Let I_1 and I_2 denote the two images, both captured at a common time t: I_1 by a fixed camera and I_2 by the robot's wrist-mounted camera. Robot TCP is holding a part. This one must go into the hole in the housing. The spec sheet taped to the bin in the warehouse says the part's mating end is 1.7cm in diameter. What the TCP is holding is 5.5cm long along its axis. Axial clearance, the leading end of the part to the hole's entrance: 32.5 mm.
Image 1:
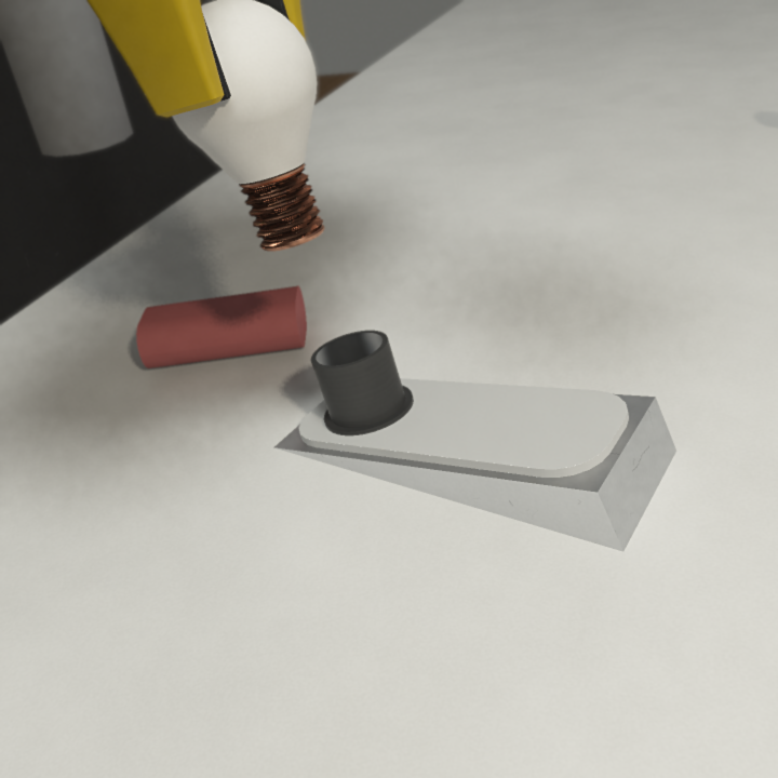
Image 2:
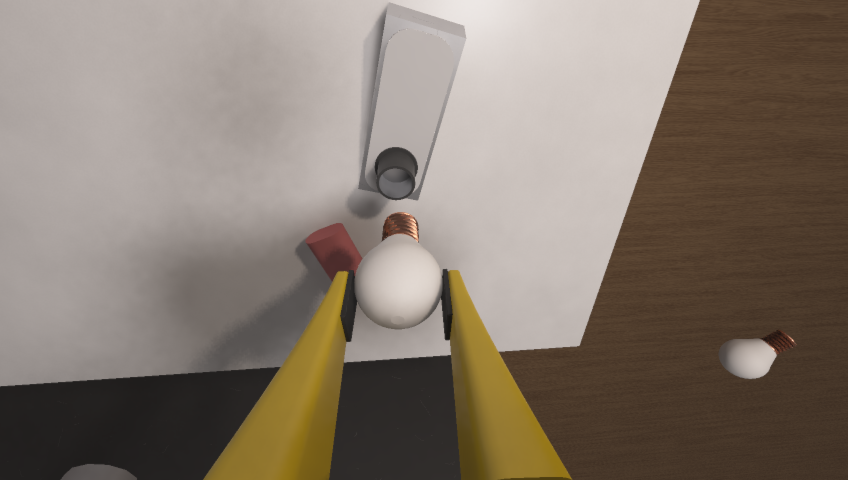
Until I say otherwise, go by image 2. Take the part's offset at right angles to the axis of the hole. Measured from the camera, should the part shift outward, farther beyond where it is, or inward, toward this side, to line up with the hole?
Inward

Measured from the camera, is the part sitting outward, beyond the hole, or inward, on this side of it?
Outward
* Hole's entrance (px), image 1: (349, 348)

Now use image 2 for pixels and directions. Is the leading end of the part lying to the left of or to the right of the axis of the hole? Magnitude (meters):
0.003 m right
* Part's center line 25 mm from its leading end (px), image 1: (259, 138)
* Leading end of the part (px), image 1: (293, 239)

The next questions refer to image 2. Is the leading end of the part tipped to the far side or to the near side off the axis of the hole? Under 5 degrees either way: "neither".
neither
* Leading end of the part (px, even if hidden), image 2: (400, 225)
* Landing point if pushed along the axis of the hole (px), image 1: (332, 355)
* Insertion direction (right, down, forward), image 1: [0.26, 0.86, 0.44]
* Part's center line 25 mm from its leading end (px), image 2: (399, 261)
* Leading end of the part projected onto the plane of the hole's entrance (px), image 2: (401, 189)
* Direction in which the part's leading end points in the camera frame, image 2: [-0.03, -0.65, 0.76]
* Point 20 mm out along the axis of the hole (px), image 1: (326, 279)

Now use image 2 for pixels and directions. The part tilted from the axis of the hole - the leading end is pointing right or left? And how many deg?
0.9 degrees right
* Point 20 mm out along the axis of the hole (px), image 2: (395, 204)
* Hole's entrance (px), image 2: (395, 183)
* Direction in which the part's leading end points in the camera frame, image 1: [0.27, 0.87, 0.42]
